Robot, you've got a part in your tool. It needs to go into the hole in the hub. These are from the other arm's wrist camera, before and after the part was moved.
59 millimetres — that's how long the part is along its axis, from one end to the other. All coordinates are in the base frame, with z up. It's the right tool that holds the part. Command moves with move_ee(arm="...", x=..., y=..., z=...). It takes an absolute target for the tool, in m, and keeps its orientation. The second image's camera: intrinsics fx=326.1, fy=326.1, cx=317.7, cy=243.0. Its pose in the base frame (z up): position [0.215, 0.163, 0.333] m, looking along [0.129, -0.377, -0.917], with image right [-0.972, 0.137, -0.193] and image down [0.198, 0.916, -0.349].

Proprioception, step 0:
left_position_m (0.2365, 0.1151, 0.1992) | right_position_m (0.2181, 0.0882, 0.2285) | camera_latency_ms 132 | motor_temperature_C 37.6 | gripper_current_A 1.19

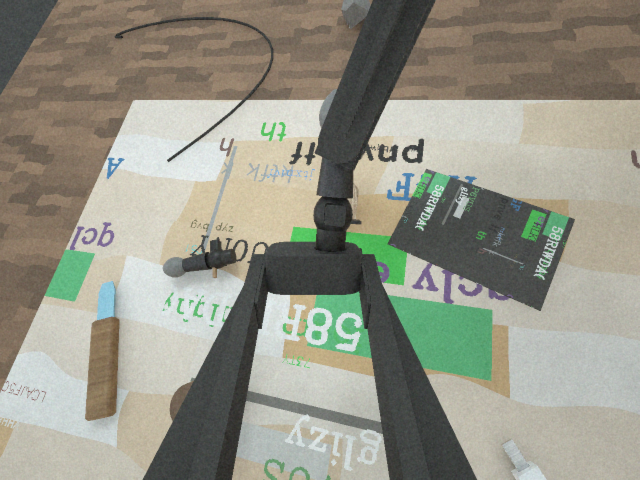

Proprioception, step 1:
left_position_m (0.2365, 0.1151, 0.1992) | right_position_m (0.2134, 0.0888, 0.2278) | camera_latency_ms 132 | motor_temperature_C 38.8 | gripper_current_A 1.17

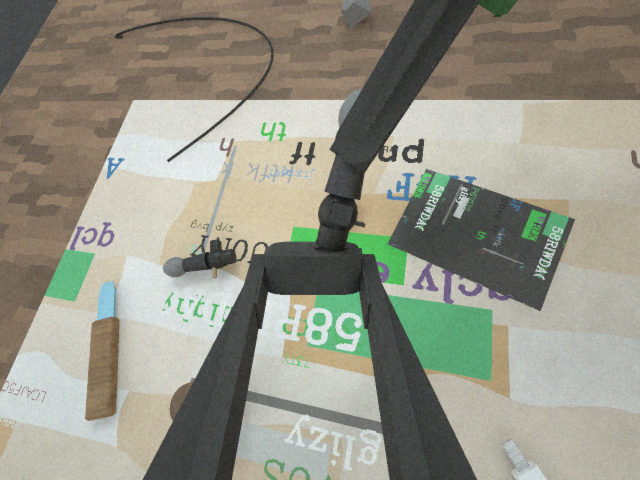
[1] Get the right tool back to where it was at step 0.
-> move_ee(arm="right", x=0.2181, y=0.0882, z=0.2285)
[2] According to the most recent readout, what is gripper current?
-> 1.17 A
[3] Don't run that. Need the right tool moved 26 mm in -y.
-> move_ee(arm="right", x=0.2134, y=0.0628, z=0.2278)
